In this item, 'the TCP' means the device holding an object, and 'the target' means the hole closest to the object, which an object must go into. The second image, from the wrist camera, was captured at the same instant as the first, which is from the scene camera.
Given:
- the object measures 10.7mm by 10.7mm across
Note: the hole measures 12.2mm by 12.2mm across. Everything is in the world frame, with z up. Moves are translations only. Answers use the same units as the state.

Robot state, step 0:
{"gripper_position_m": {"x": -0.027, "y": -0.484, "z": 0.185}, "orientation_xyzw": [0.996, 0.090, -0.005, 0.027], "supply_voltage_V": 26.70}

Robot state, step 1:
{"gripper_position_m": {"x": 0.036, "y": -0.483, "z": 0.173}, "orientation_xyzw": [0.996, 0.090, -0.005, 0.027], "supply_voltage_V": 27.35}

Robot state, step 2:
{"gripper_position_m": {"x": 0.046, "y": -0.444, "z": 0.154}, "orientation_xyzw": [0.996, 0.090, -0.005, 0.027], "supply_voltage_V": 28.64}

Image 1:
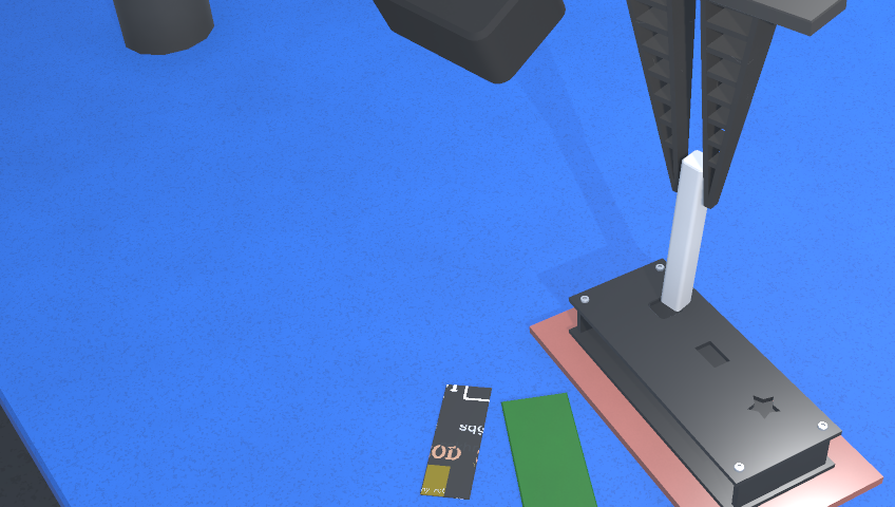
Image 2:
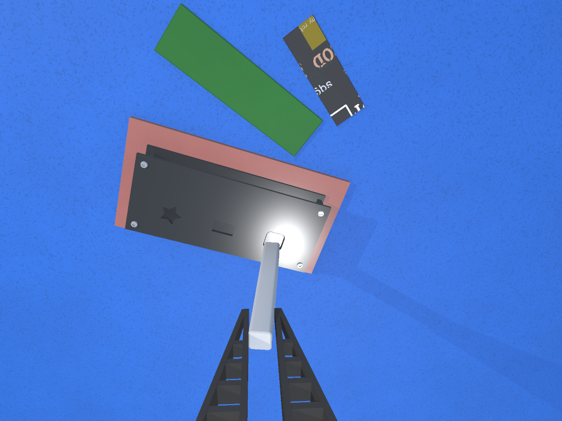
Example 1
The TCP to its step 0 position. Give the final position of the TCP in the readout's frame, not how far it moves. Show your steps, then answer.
Now at {"x": 0.046, "y": -0.444, "z": 0.154}
Move by {"x": -0.073, "y": -0.040, "z": 0.031}
x: 0.046 - 0.073 = -0.027
y: -0.444 - 0.040 = -0.484
z: 0.154 + 0.031 = 0.185
Answer: {"x": -0.027, "y": -0.484, "z": 0.185}
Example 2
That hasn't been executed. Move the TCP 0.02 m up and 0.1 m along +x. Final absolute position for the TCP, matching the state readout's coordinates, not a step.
{"x": 0.146, "y": -0.444, "z": 0.174}
